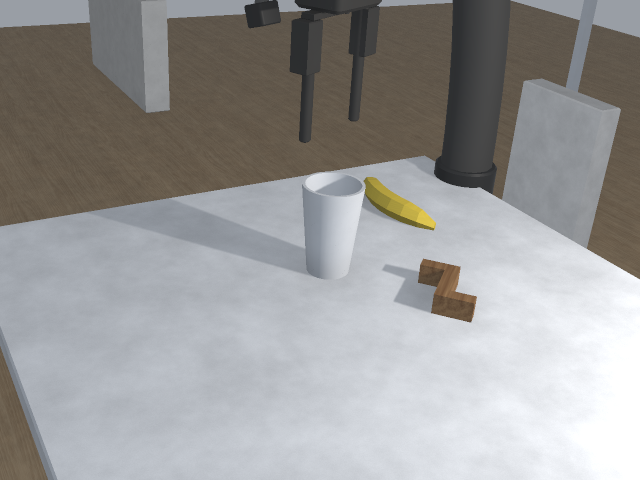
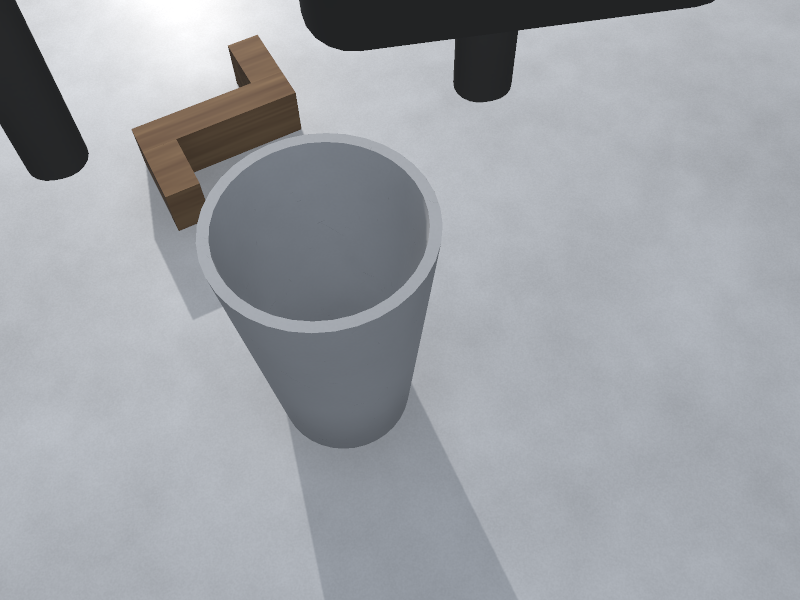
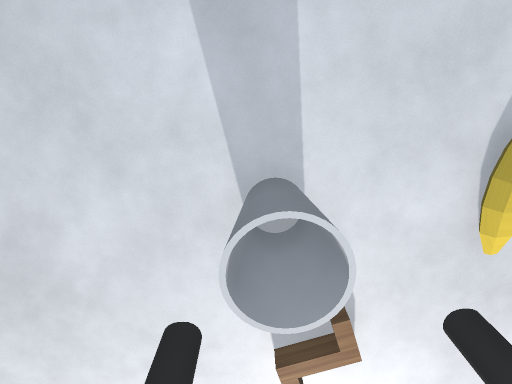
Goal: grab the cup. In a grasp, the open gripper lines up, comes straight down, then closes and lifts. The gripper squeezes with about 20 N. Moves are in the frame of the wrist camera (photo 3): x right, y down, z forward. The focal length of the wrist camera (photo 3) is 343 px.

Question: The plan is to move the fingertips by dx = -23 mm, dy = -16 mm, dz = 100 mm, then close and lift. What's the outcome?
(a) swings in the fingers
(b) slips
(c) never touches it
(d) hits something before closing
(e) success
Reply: d

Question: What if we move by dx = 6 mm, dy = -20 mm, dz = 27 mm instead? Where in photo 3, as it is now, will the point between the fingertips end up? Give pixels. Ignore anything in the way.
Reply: (324, 250)

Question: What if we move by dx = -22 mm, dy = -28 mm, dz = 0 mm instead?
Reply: (254, 240)

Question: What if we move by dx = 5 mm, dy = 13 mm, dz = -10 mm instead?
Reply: (343, 383)

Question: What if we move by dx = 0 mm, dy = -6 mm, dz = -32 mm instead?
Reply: (346, 352)

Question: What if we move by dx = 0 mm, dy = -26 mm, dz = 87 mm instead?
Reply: (292, 223)

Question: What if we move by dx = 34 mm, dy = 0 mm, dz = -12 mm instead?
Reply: (443, 342)
